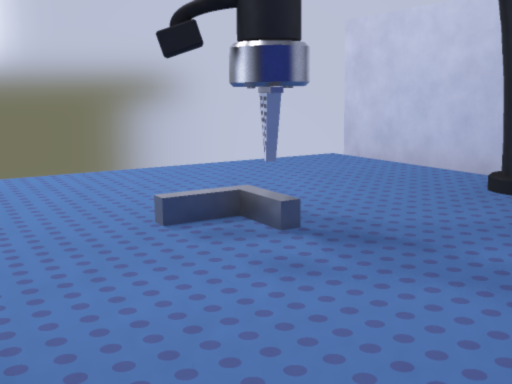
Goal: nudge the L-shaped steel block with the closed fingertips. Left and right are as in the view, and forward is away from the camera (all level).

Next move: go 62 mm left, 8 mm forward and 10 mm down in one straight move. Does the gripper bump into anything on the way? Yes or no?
No
